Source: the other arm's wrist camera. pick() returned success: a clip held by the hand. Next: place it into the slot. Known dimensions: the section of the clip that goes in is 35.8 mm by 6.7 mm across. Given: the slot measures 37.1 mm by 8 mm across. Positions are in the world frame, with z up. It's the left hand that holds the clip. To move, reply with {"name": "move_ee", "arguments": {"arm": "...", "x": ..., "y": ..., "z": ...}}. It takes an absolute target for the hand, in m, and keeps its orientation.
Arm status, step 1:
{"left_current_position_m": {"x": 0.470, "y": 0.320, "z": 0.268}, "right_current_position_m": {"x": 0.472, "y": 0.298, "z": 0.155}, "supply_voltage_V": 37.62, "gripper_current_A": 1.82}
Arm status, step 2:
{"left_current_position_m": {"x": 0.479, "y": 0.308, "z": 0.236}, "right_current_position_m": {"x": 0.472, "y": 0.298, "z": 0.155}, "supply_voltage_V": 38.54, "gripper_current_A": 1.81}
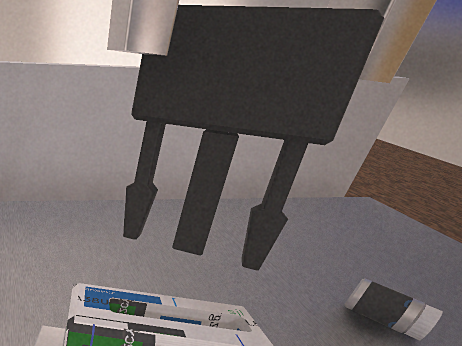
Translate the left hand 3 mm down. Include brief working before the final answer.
Now at {"x": 0.479, "y": 0.308, "z": 0.236}
Move by {"x": 0.000, "y": 0.000, "z": -0.003}
x: 0.479 + 0.000 = 0.479
y: 0.308 + 0.000 = 0.308
z: 0.236 - 0.003 = 0.233
Answer: {"name": "move_ee", "arguments": {"arm": "left", "x": 0.479, "y": 0.308, "z": 0.233}}
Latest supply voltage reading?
38.54 V
